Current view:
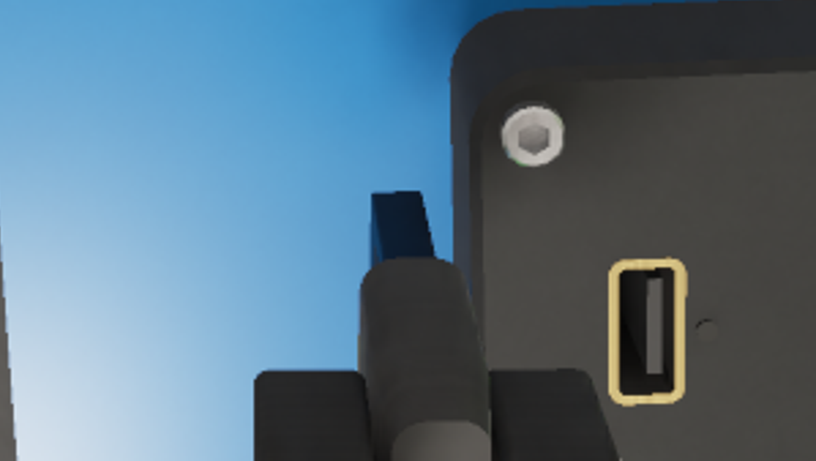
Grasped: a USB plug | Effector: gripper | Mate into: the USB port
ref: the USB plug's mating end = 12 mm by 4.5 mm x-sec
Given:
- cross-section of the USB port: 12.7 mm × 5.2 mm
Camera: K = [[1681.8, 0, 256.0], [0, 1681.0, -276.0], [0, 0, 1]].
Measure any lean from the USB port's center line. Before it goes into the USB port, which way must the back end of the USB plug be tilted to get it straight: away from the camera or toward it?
The back end must be tilted 7° toward the camera.

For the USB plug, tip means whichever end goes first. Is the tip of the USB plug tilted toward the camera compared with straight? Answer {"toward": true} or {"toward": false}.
{"toward": true}

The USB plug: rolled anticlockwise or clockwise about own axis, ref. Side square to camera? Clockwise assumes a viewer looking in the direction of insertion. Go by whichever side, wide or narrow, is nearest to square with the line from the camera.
clockwise

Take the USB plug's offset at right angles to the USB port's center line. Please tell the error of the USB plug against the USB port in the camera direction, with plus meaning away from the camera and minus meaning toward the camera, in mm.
-16.2 mm

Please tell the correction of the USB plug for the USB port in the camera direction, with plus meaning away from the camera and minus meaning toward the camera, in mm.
+16.2 mm

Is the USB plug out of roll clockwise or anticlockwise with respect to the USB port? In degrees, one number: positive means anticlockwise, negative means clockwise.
-2
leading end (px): (394, 248)
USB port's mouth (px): (647, 331)
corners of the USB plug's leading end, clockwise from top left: (371, 190), (421, 189), (417, 304), (367, 305)
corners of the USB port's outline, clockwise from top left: (618, 269), (675, 266), (675, 393), (618, 395)
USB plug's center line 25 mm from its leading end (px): (431, 448)
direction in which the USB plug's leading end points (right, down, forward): [-0.03, -0.31, 0.95]
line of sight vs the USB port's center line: 33 degrees
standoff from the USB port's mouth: 2.3 mm
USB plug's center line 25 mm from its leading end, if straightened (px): (423, 413)
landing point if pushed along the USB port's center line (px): (392, 235)
